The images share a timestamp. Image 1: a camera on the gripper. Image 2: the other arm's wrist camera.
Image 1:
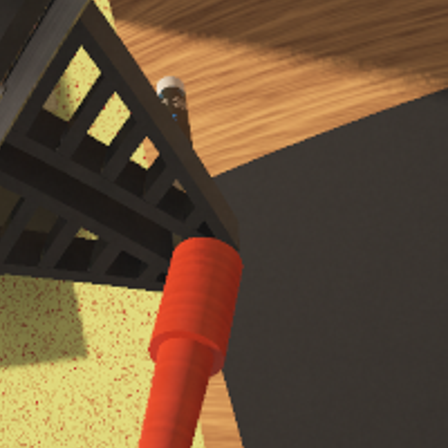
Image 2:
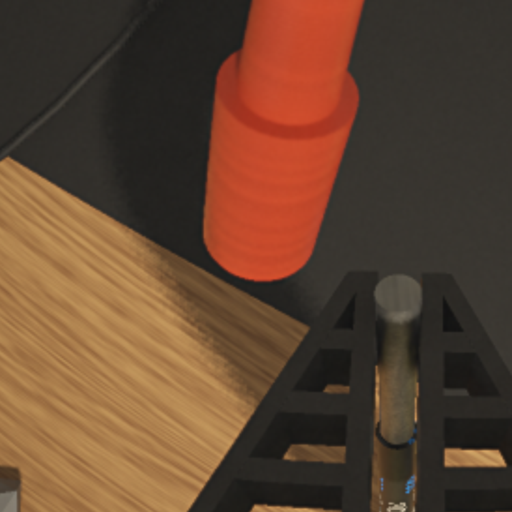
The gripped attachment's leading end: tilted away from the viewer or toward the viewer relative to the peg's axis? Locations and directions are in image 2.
Away
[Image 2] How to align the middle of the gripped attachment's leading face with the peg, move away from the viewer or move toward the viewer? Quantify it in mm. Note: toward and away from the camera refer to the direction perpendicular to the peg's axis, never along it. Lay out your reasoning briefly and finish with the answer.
Image 2: leading end at x=259, y=233, peg at x=398, y=293
Image 1: leading end at x=207, y=261, peg at x=189, y=271
Let g be the gap along the axis, d the offset away from image 2's camera, and s the offset to the right in image 2
s ≈ -16.8 mm
In image 2 it looks 6.5 mm out along the axis: 0.6 g + 0.79 d + 0.11 s = 6.5
In image 1 it looks 3.4 mm across the axis (right is positive): 0.87 d - 0.49 s = 3.4
Solving: g = 21.2 mm, d = -5.6 mm
Answer: 5.6 mm away
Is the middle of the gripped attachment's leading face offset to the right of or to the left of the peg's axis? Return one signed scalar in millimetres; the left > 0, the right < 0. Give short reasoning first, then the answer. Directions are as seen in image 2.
Leading end at x=259, y=233, peg at x=398, y=293
Gap along the axis ≈ 21.4 mm
Pushed straight on, it lands at x=283, y=337
Its miss has a component of 119.7 px to the left
Scale that way ≈ 7.13 px/mm
Offset = 119.7 / 7.13 = 16.8 mm
Answer: 16.8
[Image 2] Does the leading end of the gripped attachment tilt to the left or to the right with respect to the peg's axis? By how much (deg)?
15° left
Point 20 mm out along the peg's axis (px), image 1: x=195, y=330
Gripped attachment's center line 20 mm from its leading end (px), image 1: x=188, y=344
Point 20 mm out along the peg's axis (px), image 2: x=398, y=193
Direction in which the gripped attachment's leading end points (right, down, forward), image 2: [-0.26, 0.58, 0.77]
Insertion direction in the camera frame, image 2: [0.01, 0.67, 0.74]
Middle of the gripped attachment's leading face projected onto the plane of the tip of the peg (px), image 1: x=200, y=201
